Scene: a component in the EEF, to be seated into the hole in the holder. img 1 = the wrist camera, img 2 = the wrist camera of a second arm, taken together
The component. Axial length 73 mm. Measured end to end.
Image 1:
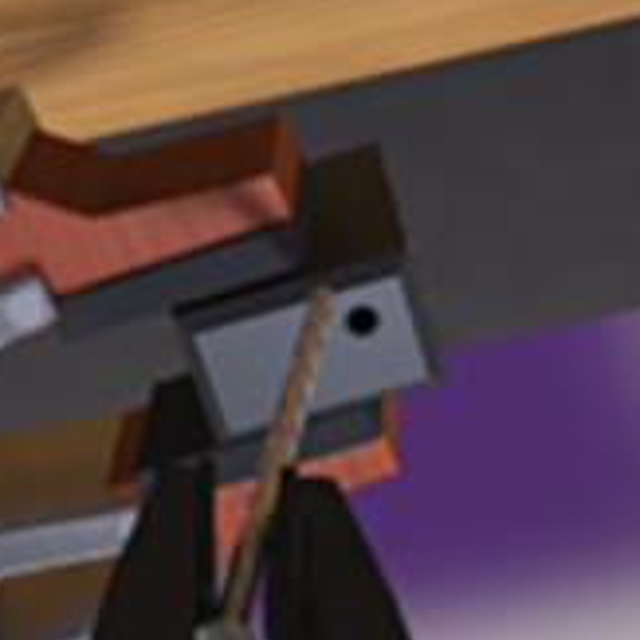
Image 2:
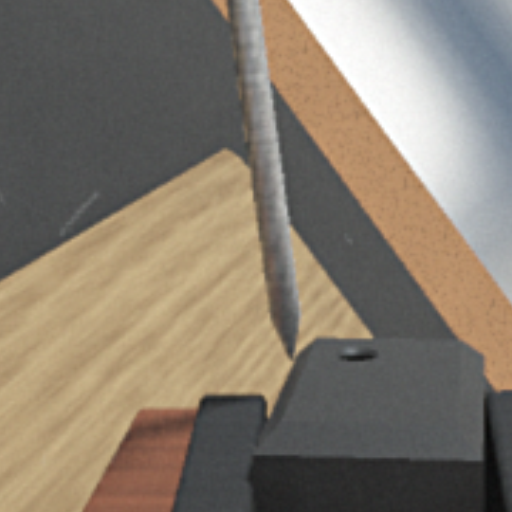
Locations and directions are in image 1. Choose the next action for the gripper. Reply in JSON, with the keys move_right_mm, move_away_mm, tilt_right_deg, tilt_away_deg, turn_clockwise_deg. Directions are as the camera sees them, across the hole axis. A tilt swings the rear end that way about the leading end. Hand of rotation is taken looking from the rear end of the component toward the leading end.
{"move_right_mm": 3.3, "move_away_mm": 5.2, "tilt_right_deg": 10, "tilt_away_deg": 5, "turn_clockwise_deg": 0}
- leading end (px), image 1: (325, 287)
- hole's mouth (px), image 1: (362, 321)
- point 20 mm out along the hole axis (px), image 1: (379, 406)
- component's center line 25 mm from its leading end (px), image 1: (298, 382)
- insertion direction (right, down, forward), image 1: [-0.02, -0.42, 0.91]
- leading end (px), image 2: (291, 359)
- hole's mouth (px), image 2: (356, 354)
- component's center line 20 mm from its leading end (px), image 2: (262, 145)
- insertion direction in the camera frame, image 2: [0.01, 1.00, 0.09]
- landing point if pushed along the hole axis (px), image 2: (291, 361)
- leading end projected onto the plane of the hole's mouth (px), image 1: (325, 286)
